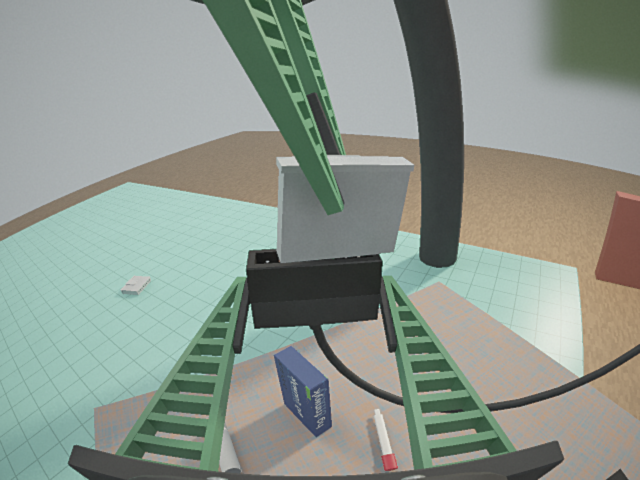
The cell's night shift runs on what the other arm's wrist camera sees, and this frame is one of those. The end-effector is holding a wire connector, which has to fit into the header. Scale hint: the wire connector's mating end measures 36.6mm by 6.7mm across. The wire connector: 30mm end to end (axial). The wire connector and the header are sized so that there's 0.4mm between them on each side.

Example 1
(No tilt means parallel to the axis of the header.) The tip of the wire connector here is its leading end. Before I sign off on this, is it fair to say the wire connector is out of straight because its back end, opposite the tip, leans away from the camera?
No
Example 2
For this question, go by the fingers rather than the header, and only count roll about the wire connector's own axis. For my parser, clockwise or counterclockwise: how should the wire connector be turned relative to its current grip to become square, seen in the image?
clockwise
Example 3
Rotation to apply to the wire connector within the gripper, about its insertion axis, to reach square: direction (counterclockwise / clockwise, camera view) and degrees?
clockwise, 28.7°
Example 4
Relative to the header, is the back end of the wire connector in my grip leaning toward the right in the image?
Yes
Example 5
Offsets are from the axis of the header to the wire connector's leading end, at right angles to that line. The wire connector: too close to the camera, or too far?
Too close
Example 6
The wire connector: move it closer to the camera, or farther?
Farther
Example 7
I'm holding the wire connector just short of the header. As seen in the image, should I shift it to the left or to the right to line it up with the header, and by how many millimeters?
To the left, 7.4 mm
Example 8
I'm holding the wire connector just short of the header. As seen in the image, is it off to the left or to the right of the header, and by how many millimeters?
To the right, 7.4 mm
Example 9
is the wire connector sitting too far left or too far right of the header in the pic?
too far right
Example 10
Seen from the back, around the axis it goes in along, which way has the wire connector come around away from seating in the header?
Counterclockwise
